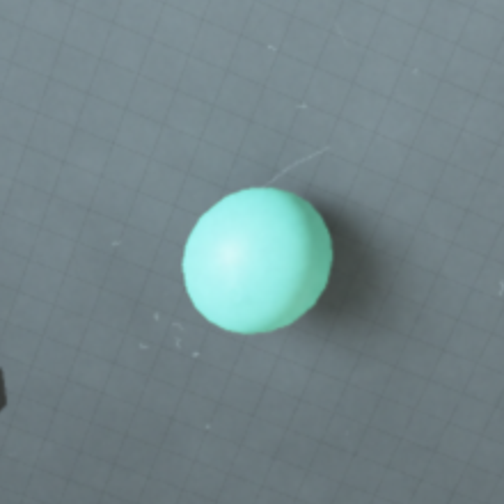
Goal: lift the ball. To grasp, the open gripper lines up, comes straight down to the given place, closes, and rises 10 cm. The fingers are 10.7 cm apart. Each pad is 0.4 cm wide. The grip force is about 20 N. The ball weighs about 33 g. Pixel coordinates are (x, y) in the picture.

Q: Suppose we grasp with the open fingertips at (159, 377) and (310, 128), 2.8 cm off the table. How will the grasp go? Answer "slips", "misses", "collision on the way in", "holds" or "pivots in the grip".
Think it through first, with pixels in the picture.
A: Way in: clear.
The fingers overlap it by 1.9 cm from their tips.
Width at the pads: 4.3 cm
Once gripped, the pads press on it about 20° from head-on.
Weight: about 33 g
Center of mass: (260, 258), 0.8 cm horizontally from the middle of where it's gripped
The pads can hold that.
Answer: holds
